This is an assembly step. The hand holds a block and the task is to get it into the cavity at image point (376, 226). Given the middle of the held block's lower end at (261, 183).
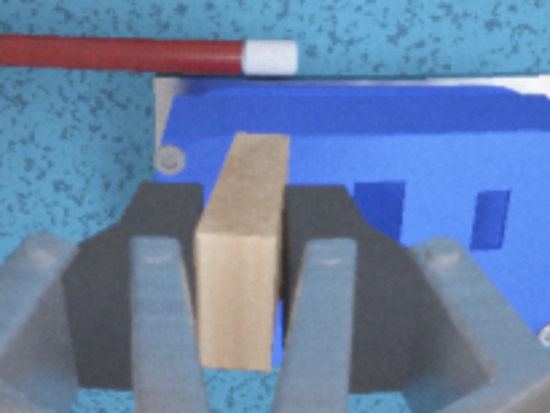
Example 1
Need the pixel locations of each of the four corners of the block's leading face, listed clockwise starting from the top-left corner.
(240, 136), (285, 137), (282, 229), (238, 227)
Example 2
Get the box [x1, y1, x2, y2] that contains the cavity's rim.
[347, 180, 406, 269]
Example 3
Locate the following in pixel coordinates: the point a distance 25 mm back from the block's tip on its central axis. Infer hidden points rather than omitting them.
(251, 230)
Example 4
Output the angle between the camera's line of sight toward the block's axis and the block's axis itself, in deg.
19.3
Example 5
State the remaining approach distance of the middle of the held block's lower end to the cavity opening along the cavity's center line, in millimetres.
8 mm
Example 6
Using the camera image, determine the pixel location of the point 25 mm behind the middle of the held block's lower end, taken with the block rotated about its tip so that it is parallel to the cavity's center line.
(264, 246)
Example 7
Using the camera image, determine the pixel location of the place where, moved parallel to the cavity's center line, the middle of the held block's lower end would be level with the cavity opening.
(261, 167)
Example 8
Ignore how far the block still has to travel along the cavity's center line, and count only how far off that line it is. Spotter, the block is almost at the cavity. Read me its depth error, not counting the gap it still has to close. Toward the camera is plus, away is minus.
+20 mm
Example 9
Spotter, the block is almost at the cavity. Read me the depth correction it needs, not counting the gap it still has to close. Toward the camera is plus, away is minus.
-20 mm
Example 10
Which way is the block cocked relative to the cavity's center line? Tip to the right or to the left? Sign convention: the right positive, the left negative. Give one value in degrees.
3.6
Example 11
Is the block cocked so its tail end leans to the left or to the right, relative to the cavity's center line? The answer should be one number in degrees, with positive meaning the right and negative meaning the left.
-3.6
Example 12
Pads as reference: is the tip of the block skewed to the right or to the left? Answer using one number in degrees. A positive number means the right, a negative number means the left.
5.2
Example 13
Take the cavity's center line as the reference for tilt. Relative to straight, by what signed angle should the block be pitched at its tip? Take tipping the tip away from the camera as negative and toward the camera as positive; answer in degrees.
+7.7°
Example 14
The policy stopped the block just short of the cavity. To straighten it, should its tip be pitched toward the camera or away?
Its tip should be pitched toward the camera.
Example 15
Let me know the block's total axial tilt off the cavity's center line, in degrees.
8.5
